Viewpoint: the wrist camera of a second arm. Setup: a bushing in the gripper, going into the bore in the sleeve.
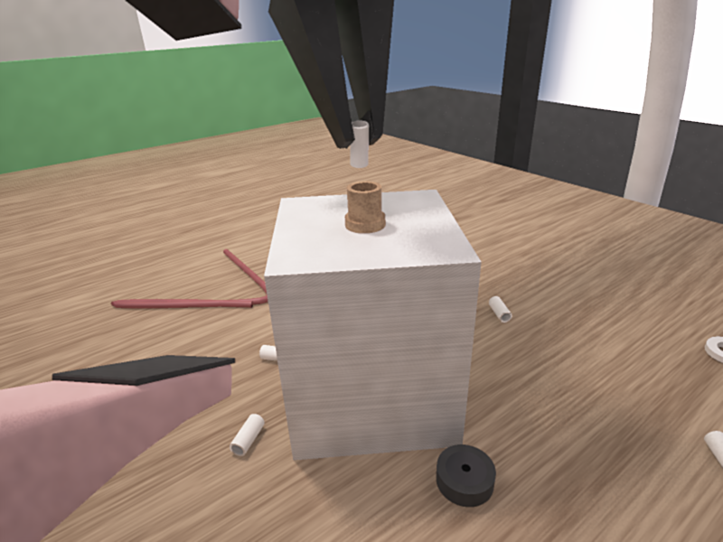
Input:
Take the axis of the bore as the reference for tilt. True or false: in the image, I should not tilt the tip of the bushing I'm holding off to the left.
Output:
True
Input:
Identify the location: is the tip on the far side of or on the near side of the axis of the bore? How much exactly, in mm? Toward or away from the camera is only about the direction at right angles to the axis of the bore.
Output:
Far side, 32 mm
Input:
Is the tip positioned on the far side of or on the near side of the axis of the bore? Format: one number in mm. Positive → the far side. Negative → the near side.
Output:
32
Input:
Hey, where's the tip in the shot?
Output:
(359, 163)
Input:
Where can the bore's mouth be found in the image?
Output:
(364, 186)
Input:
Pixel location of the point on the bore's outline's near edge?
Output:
(364, 191)
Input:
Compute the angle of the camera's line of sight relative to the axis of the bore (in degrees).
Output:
71°
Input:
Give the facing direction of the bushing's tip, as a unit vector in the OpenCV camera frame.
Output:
[-0.01, 0.76, 0.64]
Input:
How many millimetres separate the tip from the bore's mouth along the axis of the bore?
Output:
3 mm
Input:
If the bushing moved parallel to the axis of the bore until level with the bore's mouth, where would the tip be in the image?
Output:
(359, 169)
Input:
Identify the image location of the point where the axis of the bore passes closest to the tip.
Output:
(363, 181)
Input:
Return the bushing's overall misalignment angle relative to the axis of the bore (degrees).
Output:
11°
